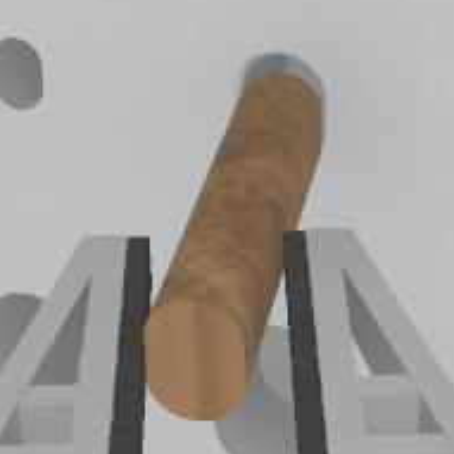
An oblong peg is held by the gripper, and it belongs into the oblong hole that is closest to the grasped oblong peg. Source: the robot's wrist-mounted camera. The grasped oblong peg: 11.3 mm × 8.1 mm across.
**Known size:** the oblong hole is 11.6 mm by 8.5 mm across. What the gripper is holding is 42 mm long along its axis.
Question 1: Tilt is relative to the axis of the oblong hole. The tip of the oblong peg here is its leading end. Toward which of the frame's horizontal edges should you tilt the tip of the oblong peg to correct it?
Toward the bottom edge
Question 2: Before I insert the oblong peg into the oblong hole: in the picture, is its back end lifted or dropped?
Dropped
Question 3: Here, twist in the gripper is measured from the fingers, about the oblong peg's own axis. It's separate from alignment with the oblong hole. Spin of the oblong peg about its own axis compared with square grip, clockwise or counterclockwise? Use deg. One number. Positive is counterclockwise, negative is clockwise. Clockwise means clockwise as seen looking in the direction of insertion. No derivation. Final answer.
0
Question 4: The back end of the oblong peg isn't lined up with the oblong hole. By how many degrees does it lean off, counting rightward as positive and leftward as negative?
+9°
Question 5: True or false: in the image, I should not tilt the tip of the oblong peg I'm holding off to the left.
True
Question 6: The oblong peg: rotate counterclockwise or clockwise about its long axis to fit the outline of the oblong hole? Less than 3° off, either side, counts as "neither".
neither
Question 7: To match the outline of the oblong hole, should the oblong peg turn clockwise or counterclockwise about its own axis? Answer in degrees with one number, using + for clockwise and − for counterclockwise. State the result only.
+2
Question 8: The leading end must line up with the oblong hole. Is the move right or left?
left
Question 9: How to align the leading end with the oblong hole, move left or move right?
left
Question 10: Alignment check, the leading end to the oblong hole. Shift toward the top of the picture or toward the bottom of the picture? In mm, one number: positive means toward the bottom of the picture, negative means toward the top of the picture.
+1.0
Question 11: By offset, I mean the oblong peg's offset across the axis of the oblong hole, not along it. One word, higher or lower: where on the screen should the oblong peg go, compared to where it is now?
lower
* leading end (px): (280, 125)
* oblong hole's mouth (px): (279, 111)
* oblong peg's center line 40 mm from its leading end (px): (198, 349)
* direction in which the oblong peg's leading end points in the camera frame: [0.24, -0.47, 0.85]
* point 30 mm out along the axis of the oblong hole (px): (169, 241)
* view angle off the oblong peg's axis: 28°
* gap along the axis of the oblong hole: 5.2 mm
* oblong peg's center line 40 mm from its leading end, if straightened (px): (119, 316)
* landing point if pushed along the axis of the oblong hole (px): (297, 105)
